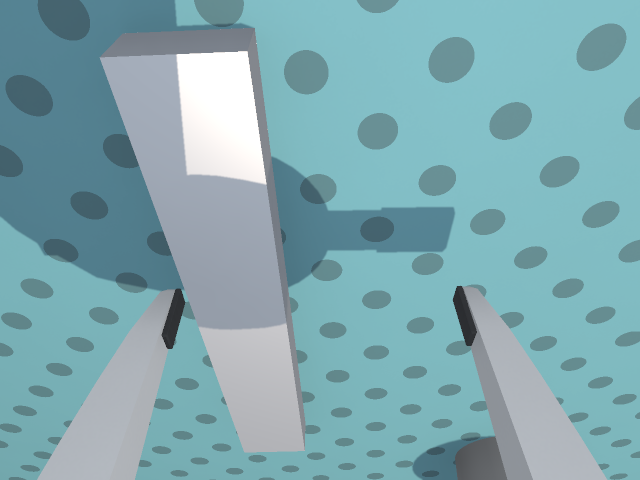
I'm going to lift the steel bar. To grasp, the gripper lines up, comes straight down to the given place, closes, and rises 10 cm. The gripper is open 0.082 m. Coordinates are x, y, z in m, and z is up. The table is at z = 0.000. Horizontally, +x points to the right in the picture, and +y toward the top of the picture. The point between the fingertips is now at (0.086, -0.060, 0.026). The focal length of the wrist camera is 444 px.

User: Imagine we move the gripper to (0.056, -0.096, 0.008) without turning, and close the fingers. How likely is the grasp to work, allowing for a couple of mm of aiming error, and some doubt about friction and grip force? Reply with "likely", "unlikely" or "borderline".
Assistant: likely

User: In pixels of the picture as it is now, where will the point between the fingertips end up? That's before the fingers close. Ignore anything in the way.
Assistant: (242, 317)

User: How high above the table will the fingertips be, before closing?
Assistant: 0.008 m
